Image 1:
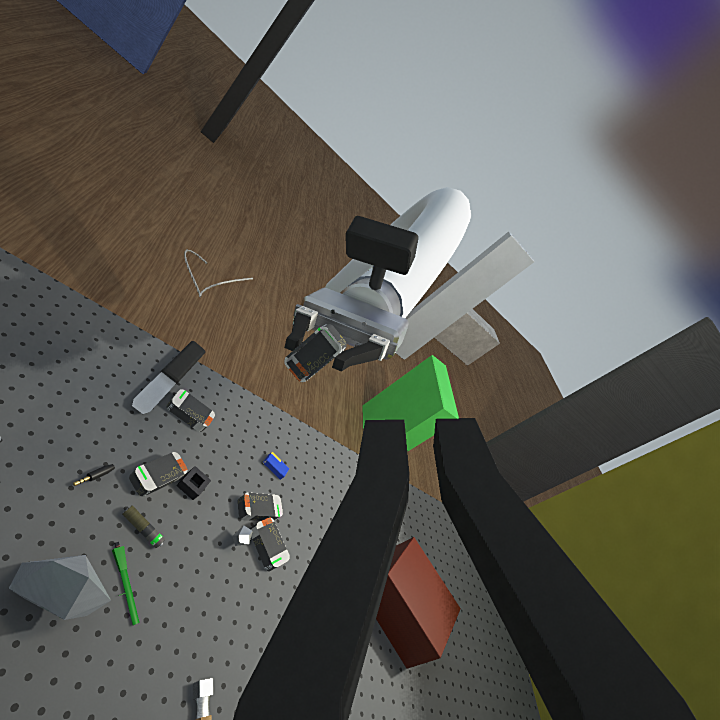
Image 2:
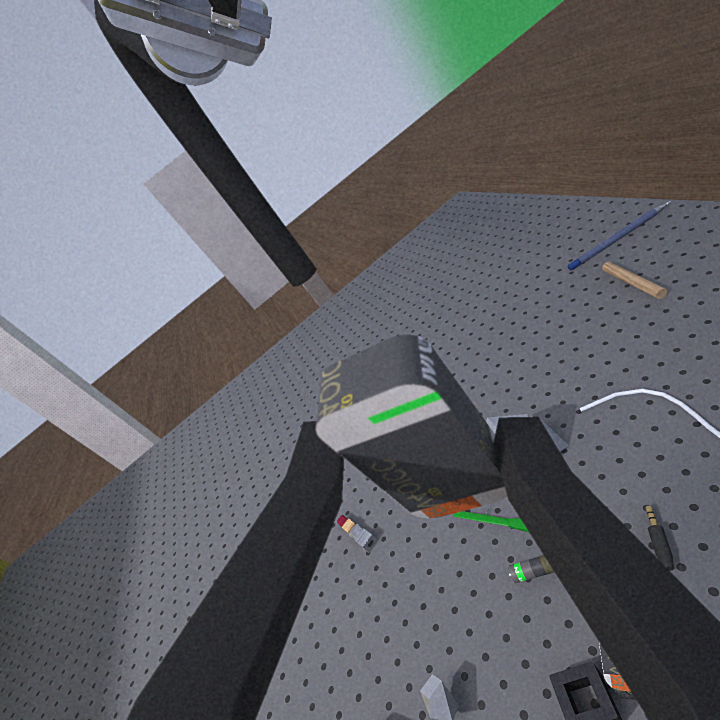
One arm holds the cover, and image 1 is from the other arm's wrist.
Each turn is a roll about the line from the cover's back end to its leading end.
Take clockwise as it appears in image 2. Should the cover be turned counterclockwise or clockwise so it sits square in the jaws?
Clockwise

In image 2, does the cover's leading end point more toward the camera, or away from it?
Away

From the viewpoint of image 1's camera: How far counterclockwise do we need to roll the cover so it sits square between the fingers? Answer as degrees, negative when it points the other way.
30
